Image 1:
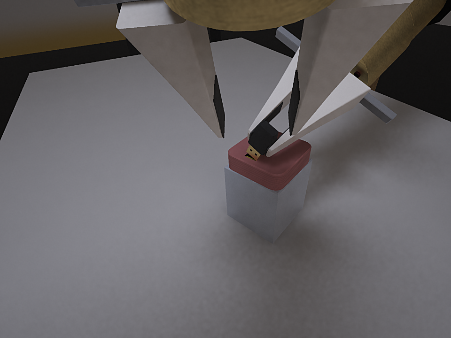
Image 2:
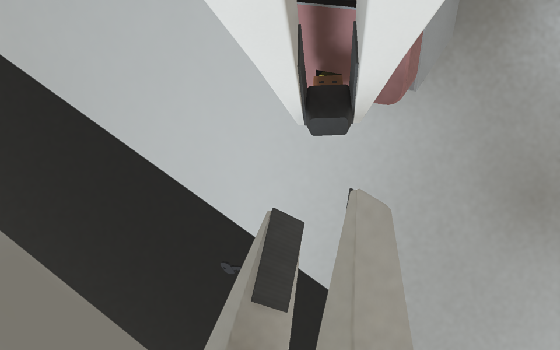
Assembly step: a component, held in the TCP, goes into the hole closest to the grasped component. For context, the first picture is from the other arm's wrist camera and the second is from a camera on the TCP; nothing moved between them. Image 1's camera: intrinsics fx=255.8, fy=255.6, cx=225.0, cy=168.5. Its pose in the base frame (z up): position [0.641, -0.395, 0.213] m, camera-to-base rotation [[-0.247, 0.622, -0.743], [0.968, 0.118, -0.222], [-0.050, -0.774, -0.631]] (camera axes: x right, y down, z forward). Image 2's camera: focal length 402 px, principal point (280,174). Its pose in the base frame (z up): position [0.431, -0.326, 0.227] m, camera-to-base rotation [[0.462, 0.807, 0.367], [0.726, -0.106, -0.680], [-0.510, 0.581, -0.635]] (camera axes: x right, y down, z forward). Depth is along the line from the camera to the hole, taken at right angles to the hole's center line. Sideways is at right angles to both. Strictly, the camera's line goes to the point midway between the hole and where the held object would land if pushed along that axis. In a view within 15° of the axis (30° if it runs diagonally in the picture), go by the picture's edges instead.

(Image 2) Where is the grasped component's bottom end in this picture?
(327,80)
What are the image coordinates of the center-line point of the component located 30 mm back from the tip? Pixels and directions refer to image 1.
(267,132)
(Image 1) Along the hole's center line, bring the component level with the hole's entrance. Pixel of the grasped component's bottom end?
(252,157)
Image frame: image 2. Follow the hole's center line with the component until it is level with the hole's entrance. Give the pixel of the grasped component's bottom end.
(330,77)
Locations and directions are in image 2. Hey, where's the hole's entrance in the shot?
(328,77)
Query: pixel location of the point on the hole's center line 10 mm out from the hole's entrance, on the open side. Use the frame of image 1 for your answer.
(251,147)
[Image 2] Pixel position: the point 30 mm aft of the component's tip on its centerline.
(328,120)
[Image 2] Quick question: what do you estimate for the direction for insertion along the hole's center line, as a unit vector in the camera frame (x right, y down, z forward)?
[0.51, -0.58, 0.63]
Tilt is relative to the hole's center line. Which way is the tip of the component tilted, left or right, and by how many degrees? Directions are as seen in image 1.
Left, 20 degrees
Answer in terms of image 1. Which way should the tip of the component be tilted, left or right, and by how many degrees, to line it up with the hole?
Right, 20 degrees
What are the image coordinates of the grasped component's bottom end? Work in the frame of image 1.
(252,154)
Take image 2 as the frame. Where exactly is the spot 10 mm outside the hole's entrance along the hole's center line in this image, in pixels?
(318,87)
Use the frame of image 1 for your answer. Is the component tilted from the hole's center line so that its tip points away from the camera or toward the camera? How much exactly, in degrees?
away, 17°
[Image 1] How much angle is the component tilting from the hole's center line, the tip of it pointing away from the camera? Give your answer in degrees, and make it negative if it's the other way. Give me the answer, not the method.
17
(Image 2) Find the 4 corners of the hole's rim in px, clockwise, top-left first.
(315,69), (342,74), (341,84), (315,79)
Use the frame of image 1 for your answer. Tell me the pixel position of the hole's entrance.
(251,157)
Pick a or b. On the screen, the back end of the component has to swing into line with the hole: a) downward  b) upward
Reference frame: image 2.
b
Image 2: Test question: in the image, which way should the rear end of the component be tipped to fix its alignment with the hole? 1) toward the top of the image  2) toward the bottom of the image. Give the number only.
1
